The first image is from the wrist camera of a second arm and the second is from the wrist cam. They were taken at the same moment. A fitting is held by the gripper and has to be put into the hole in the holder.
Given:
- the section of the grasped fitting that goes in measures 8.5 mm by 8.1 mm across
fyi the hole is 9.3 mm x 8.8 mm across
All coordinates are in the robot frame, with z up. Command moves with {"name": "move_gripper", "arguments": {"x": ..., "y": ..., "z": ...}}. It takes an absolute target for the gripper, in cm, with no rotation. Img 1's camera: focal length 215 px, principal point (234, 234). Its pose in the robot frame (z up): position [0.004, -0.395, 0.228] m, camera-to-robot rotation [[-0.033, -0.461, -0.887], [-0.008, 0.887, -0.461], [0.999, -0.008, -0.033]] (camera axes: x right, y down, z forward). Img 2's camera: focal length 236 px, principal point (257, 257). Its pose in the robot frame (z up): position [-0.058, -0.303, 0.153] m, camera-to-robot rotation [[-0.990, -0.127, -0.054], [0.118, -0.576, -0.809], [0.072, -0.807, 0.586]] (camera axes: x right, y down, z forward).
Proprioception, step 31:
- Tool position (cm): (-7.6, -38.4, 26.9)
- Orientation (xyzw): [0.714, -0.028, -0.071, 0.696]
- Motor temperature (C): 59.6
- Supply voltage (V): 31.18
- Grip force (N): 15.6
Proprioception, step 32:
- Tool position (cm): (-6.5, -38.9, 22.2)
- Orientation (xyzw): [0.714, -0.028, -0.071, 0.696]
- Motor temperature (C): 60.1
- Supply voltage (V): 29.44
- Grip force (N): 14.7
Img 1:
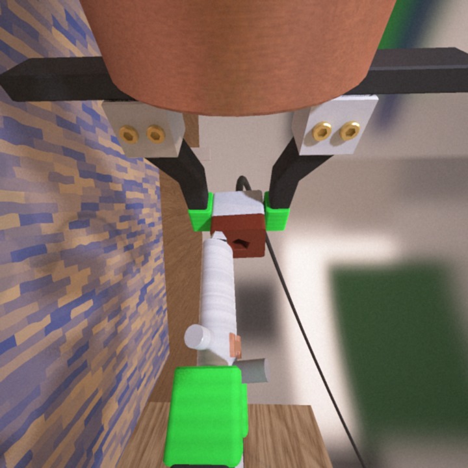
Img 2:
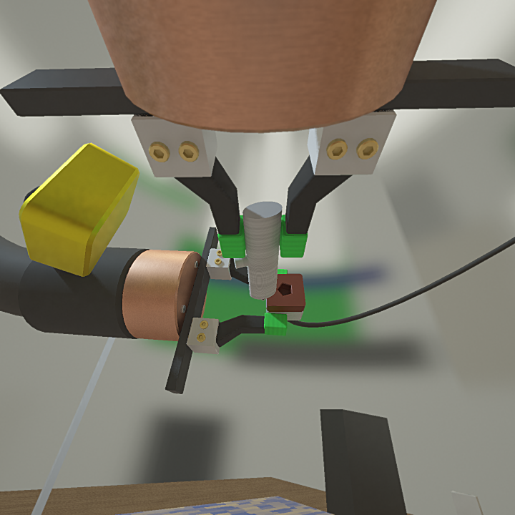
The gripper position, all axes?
(-6.5, -38.9, 22.2)
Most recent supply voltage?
29.44 V
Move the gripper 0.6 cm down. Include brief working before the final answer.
Now at (-6.5, -38.9, 22.2)
Move by (0.0, 0.0, -0.6)
x: -6.5 + 0.0 = -6.5
y: -38.9 + 0.0 = -38.9
z: 22.2 - 0.6 = 21.6
Answer: {"name": "move_gripper", "arguments": {"x": -6.5, "y": -38.9, "z": 21.6}}
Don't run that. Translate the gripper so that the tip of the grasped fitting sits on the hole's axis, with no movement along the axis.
{"name": "move_gripper", "arguments": {"x": -7.9, "y": -38.7, "z": 23.1}}
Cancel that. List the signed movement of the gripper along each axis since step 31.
(1.1, -0.5, -4.7)
